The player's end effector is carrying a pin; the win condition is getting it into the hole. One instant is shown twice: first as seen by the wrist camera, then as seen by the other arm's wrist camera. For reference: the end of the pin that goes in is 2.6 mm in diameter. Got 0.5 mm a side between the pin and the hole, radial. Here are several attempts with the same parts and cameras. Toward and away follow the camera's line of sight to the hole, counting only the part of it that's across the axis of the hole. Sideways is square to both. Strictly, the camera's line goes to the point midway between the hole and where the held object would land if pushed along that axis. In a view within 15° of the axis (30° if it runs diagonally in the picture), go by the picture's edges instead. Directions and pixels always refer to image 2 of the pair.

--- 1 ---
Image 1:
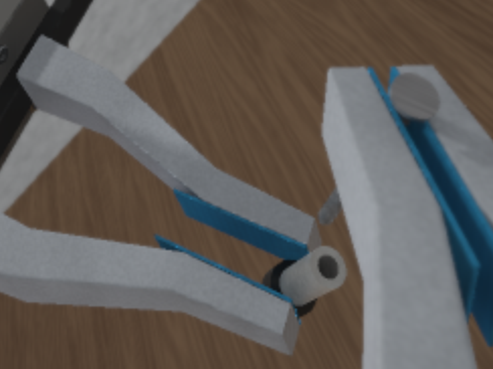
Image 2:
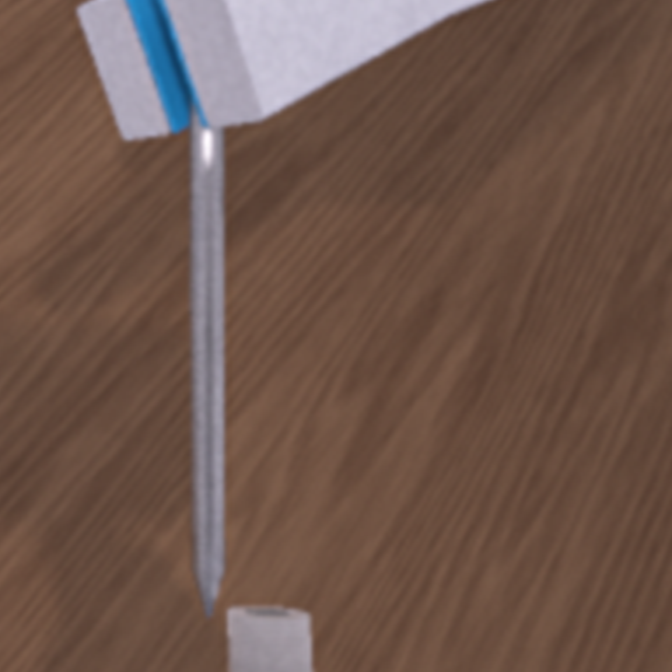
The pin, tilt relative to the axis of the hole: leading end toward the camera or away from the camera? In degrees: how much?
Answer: away, 5 degrees
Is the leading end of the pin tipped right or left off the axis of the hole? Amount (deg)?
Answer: left, 2 degrees
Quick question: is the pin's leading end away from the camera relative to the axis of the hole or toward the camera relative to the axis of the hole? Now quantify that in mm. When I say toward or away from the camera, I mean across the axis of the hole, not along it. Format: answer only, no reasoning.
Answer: toward, 4.8 mm
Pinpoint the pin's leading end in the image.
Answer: (207, 616)

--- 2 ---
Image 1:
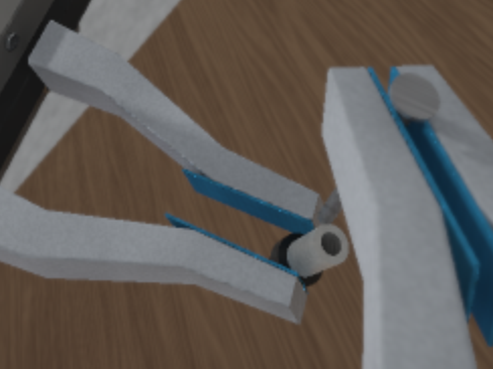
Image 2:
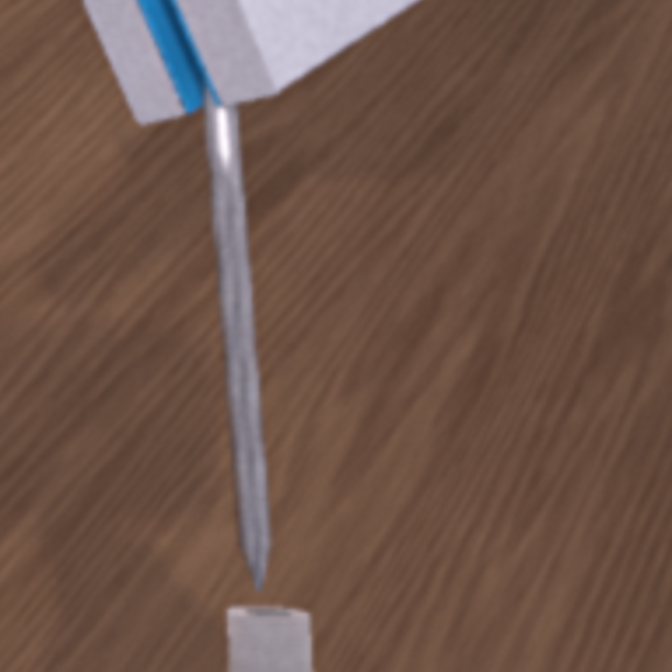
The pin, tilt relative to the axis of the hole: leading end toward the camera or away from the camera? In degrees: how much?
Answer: away, 6 degrees
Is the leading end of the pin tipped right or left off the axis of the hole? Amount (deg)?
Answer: right, 2 degrees
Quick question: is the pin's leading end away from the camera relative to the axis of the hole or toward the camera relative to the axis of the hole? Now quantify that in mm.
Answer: toward, 3.4 mm
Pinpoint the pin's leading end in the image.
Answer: (258, 591)

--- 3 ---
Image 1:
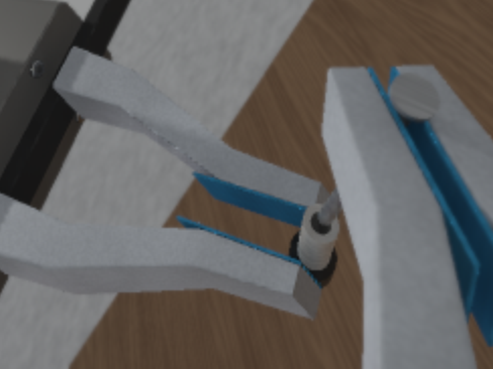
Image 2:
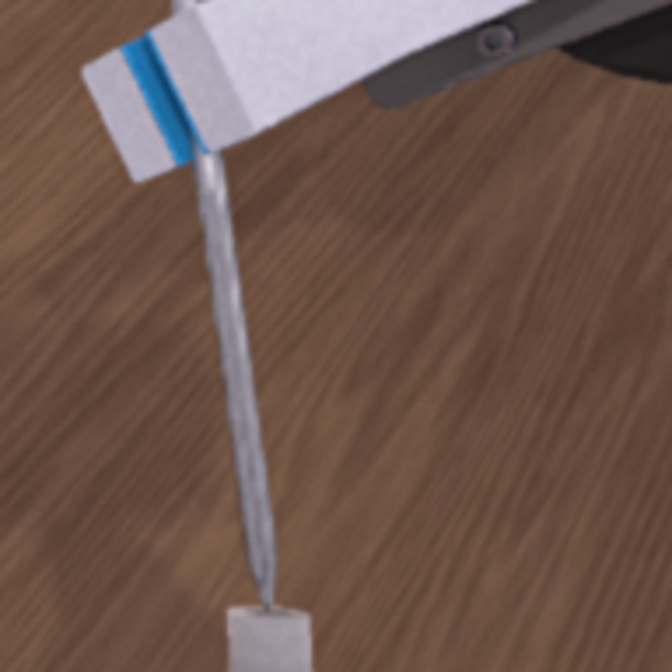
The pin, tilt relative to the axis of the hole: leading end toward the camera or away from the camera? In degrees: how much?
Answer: toward, 5 degrees
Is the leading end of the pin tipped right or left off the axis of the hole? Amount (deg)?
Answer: right, 5 degrees
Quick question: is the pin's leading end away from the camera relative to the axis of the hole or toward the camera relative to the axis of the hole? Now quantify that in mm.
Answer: 0.0 mm
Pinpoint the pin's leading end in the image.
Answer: (268, 610)

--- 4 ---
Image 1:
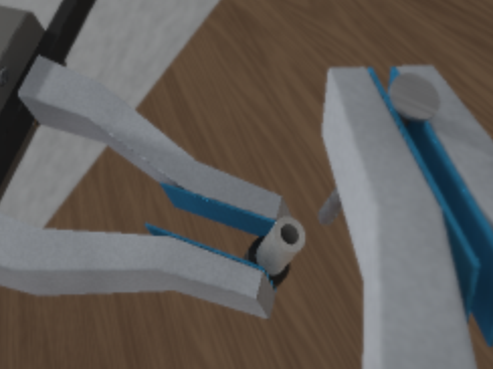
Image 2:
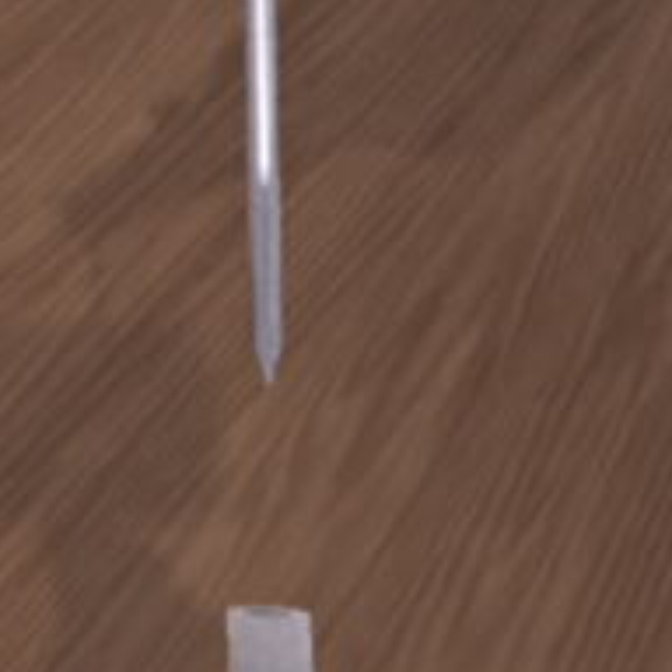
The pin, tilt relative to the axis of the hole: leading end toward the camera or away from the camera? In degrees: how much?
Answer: away, 2 degrees
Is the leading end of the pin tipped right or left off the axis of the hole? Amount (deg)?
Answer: left, 1 degree
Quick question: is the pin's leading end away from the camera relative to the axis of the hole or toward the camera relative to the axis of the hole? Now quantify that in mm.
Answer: away, 2.7 mm
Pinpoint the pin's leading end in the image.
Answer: (267, 385)
